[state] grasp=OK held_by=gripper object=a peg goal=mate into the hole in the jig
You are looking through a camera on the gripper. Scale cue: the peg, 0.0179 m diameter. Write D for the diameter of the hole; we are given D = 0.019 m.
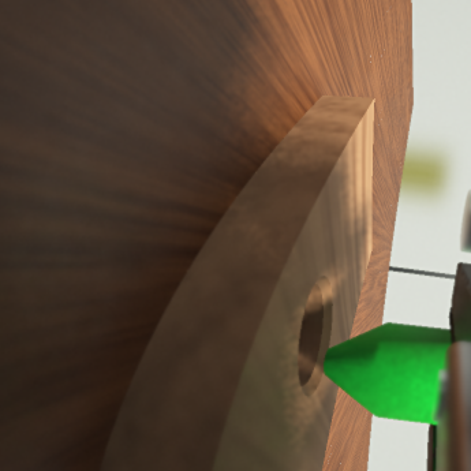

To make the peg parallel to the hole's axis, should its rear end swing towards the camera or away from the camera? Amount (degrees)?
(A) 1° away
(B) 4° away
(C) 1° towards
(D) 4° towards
B

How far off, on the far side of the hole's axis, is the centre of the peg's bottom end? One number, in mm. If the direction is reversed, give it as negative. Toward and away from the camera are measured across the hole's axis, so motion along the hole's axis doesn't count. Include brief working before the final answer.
Leading end at (328, 361), hole at (317, 336)
Gap along the axis ≈ 1.8 mm
Pushed straight in, it lands at (318, 360)
Its miss has a component of 4.7 px away from the camera
Scale that way ≈ 1.29 px/mm
Offset = 4.7 / 1.29 = 3.6 mm
Final answer: 3.6

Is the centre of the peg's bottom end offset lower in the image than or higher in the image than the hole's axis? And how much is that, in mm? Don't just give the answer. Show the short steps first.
Leading end at (328, 361), hole at (317, 336)
Gap along the axis ≈ 1.8 mm
Pushed straight in, it lands at (318, 360)
Its miss has a component of 23.5 px down in the image
Scale that way ≈ 5.31 px/mm
Offset = 23.5 / 5.31 = 4.4 mm
Final answer: lower, 4.4 mm

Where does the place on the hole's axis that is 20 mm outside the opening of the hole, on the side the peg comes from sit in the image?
(426, 351)

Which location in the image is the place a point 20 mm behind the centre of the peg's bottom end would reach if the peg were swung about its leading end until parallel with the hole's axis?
(431, 376)
